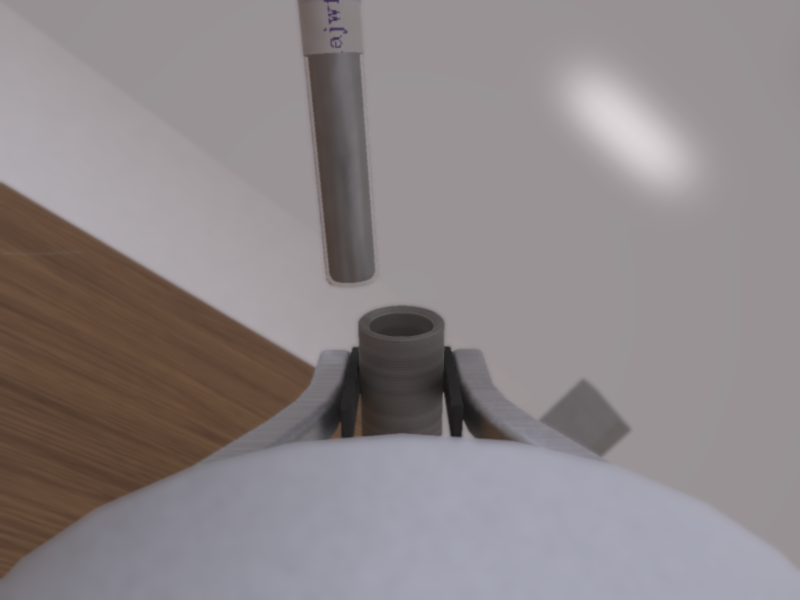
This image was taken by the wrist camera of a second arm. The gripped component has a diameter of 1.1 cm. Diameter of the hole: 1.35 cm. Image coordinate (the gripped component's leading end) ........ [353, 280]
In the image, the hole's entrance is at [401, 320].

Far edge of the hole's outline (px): [399, 308]
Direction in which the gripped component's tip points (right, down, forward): [0.05, 0.94, 0.33]
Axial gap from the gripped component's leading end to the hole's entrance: 8.8 mm
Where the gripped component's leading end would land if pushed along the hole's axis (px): [354, 319]

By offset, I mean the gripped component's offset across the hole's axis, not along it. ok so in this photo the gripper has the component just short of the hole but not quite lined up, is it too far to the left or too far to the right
too far to the left

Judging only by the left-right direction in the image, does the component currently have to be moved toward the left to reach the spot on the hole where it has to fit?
No

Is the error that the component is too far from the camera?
Yes

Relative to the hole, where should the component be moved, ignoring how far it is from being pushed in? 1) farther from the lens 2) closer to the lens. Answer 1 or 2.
2

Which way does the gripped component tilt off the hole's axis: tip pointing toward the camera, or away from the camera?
Toward

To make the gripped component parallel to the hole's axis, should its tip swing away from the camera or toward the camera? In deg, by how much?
Away, 3 degrees

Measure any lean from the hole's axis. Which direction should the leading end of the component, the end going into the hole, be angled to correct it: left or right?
left

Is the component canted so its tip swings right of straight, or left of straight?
Right
